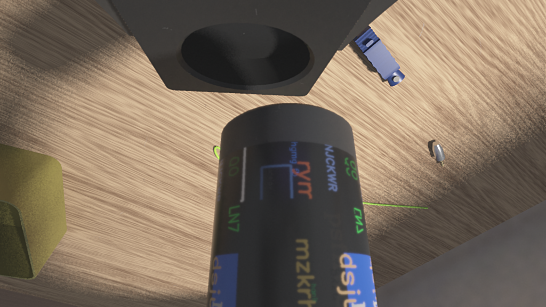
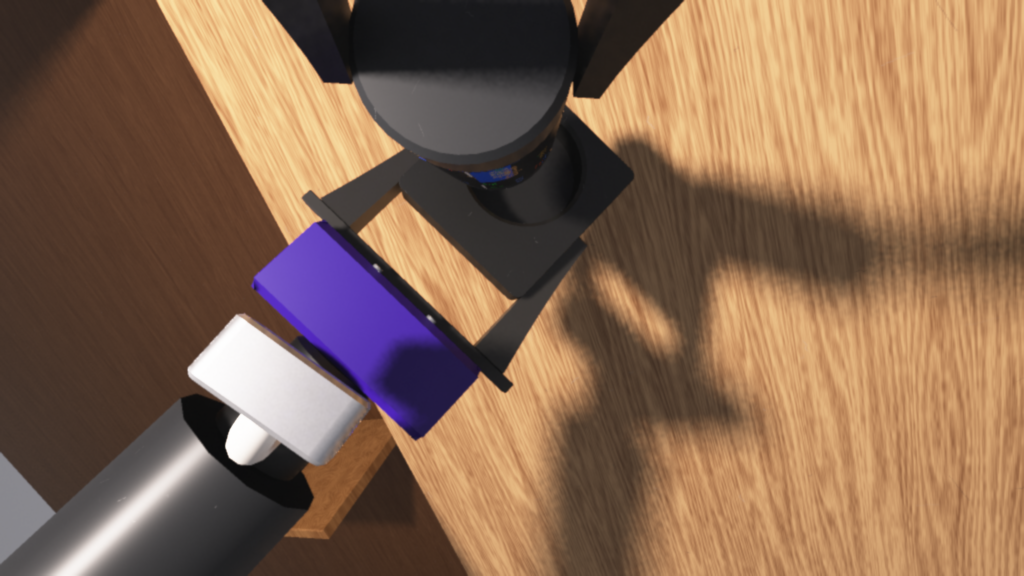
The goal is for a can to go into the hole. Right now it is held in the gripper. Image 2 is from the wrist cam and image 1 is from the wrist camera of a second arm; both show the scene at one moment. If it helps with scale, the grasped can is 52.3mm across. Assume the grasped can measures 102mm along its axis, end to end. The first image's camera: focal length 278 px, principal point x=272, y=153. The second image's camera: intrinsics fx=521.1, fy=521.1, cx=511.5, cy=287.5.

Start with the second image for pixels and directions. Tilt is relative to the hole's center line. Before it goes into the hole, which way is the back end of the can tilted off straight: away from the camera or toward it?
The back end is tilted 15° toward the camera.

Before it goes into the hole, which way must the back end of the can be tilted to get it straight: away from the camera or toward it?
The back end must be tilted 15° away from the camera.

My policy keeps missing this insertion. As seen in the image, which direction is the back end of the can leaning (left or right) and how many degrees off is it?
Left, 5 degrees

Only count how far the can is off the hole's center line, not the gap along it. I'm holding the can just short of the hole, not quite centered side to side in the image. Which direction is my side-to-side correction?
Rightward.

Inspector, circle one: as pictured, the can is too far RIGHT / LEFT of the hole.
Left
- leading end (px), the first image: x=286, y=137
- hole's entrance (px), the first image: x=246, y=64
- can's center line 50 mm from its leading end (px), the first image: x=289, y=269
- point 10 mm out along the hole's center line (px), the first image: x=246, y=85
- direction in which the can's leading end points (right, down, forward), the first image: [0.00, -0.91, 0.42]
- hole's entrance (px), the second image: x=525, y=164
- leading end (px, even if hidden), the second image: x=492, y=126
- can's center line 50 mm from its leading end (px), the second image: x=482, y=98
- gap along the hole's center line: 36.2 mm
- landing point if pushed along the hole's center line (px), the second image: x=485, y=156
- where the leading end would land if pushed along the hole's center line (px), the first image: x=285, y=54

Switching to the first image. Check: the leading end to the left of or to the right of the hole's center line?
right
